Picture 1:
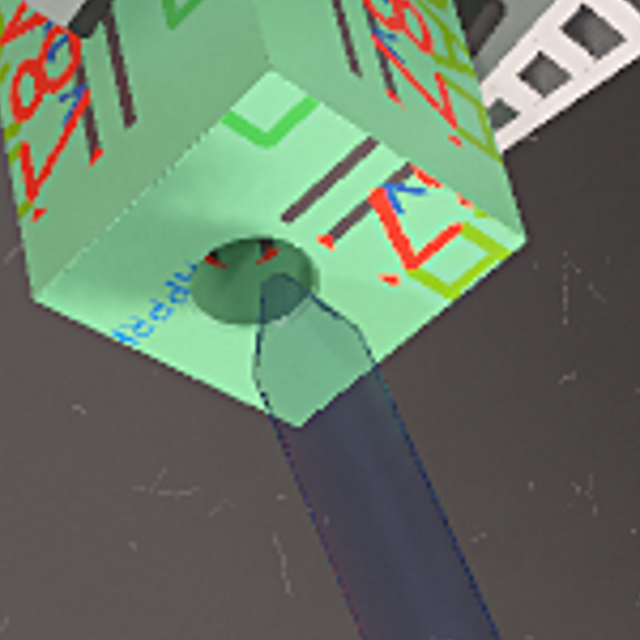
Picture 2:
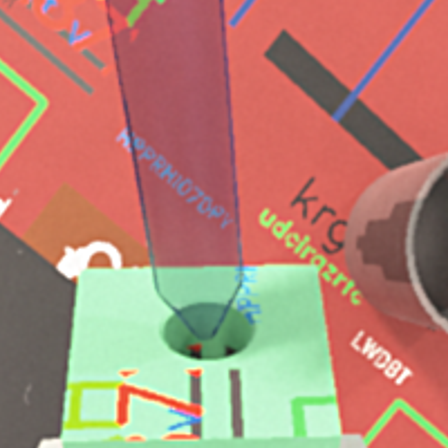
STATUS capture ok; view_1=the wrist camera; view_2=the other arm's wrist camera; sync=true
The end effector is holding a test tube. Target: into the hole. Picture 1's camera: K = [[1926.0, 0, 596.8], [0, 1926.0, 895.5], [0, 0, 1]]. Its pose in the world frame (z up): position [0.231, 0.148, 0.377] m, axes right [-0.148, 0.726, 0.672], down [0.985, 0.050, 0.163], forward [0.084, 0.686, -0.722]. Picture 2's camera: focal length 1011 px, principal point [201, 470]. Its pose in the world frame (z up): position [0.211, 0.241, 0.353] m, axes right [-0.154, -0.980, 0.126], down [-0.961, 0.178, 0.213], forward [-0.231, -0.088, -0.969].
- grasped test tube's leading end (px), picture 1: [276, 283]
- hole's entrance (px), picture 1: [253, 287]
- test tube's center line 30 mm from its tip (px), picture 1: [411, 594]
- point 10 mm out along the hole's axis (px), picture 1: [277, 390]
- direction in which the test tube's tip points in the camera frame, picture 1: [-0.38, -0.84, 0.38]
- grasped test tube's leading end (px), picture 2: [205, 332]
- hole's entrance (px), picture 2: [207, 327]
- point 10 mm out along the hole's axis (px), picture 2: [206, 250]
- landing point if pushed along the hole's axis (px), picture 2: [205, 340]
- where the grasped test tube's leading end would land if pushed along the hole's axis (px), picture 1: [273, 272]
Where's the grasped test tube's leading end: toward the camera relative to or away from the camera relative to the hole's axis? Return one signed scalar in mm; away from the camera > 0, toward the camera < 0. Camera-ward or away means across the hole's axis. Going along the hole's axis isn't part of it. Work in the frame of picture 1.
-1.1
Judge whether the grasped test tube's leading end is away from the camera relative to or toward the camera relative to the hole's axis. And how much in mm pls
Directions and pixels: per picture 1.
toward, 1.1 mm
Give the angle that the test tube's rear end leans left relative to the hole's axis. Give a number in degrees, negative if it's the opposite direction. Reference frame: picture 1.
-8
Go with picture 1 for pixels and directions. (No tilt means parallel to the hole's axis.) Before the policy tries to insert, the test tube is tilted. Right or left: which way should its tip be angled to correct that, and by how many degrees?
Right, 8 degrees
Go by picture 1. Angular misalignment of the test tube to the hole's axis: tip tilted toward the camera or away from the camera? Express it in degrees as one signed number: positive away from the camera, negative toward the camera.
1
